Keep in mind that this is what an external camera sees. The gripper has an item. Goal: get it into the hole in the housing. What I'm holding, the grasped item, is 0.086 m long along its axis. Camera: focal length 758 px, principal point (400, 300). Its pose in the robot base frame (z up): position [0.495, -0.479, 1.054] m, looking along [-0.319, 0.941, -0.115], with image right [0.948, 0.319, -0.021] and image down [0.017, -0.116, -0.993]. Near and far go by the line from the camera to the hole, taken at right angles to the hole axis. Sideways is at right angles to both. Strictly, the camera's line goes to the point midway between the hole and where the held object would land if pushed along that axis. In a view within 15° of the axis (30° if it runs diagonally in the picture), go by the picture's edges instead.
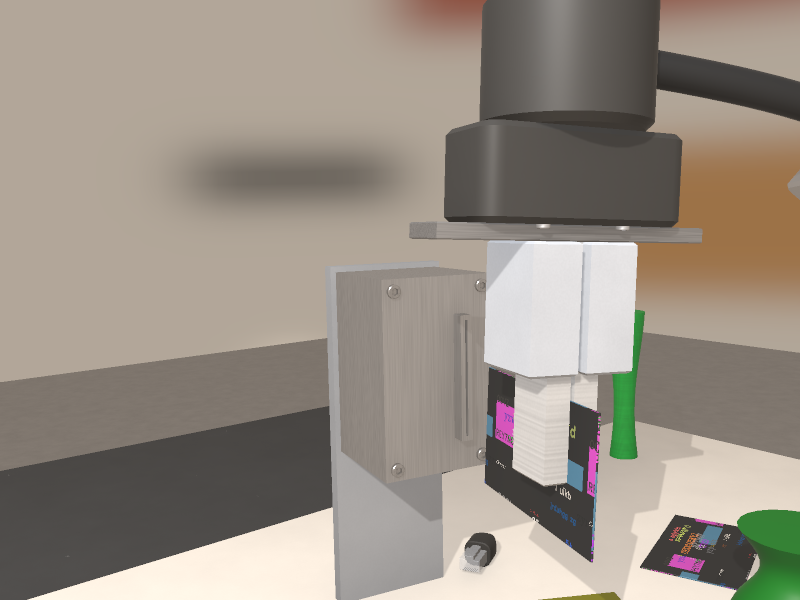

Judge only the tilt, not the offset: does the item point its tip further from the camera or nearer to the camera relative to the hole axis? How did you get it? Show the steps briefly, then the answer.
If it were straight, the item would be seen about 36° from end-on
It's seen about 30° from end-on
Its back end leans 36 - 30 = 6° nearer to the camera, so its tip points further from the camera
So: Further
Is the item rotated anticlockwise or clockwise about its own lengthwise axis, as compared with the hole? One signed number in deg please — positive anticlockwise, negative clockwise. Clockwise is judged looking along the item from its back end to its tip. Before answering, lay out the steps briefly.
Across its tip, its midline runs from (485, 479) to (489, 370)
Matched to the hole, that would run from (487, 479) to (487, 370)
So it's rolled about 3° clockwise
So: -3
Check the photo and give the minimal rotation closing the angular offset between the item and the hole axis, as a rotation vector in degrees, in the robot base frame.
[0, 0, 7]
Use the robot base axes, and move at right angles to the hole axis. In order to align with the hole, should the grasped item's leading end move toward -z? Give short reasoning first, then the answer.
Move toward the bottom of the picture ≈ -16.4 mm, along [-0.30, -0.31, -0.90]
Move further from the camera ≈ -13.9 mm, along [0.64, 0.64, -0.43]
z: -16.4 × -0.9 + -13.9 × -0.43 = 20.7 mm
So: No
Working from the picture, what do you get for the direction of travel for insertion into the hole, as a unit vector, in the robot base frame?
[-0.71, 0.70, 0.00]
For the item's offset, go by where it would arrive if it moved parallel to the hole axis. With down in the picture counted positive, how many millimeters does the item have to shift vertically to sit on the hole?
-16.4 mm
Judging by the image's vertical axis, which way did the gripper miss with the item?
Down
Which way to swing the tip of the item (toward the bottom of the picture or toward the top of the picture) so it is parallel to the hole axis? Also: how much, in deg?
Down, 3°
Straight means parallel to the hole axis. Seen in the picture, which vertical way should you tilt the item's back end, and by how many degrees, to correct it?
Up, 3°
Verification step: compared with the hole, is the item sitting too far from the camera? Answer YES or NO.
YES
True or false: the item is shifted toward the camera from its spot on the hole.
False
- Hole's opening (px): (466, 378)
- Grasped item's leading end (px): (487, 425)
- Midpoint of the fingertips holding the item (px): (552, 475)
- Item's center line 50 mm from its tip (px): (543, 458)
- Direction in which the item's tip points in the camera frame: [-0.34, -0.10, 0.94]
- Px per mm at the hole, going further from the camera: 1.8
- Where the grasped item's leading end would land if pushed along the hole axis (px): (477, 420)
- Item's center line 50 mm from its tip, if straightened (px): (556, 455)
